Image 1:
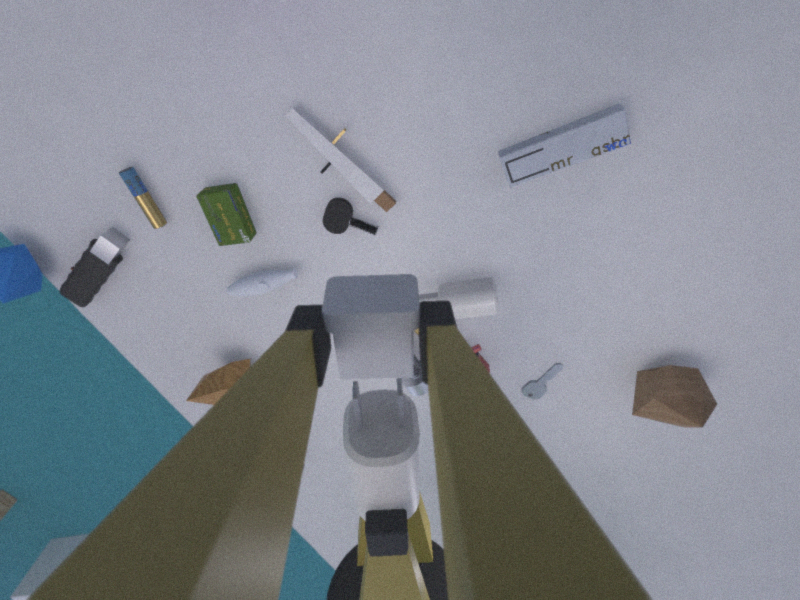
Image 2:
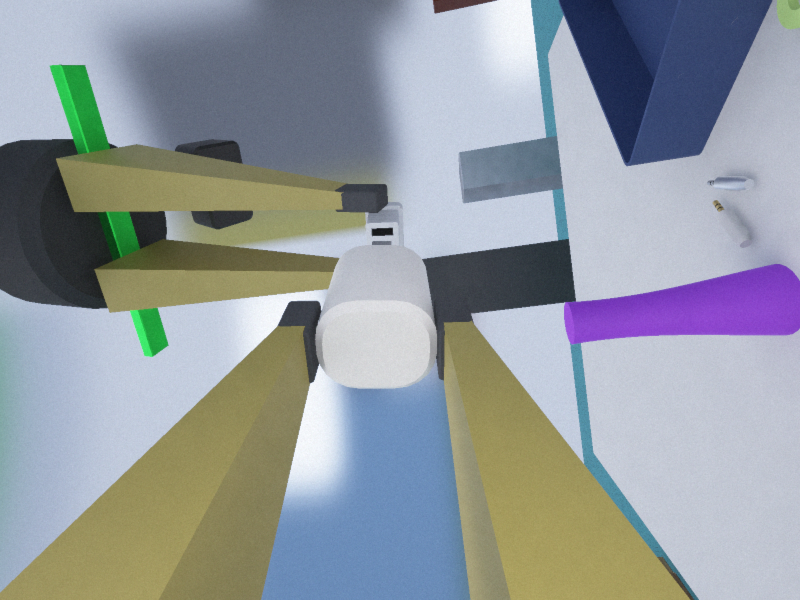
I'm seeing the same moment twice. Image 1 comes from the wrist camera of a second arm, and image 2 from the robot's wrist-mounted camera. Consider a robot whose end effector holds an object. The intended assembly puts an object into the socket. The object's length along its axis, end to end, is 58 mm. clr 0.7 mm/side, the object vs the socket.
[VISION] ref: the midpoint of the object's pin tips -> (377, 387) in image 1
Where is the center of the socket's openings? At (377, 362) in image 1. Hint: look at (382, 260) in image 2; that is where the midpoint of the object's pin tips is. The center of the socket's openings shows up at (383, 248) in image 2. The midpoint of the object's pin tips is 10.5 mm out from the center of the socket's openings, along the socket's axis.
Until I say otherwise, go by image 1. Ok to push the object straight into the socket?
No. Turn the object 2.7° counterclockwise, as seen from its rear end. Then push it straight in.

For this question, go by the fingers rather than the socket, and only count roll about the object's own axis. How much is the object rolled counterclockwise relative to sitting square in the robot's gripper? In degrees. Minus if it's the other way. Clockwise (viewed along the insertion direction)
-1.6
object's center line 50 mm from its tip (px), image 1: (385, 476)
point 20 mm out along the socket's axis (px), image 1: (380, 407)
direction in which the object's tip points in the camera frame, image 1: [-0.03, -0.76, -0.65]
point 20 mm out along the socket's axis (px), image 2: (380, 269)
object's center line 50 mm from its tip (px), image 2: (377, 332)
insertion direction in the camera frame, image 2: [0.01, -0.43, 0.90]
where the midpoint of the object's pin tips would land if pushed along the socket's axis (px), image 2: (383, 250)
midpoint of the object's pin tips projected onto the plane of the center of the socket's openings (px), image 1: (375, 362)
